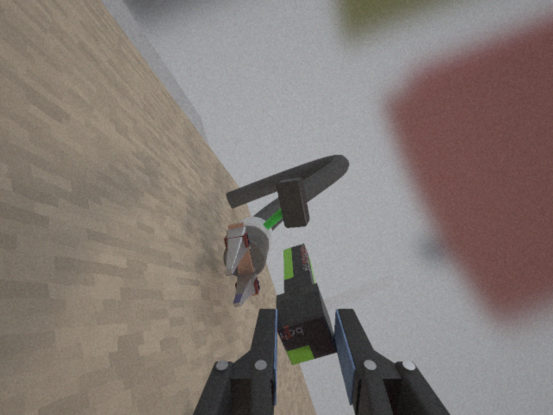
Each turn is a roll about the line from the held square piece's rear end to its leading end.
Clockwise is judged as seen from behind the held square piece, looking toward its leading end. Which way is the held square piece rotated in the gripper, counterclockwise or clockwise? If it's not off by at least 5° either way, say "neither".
counterclockwise

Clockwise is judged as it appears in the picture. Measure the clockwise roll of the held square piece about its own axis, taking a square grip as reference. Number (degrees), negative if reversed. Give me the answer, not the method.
-20

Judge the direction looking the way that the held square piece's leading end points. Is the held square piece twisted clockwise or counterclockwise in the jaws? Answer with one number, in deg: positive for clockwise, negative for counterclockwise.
-20
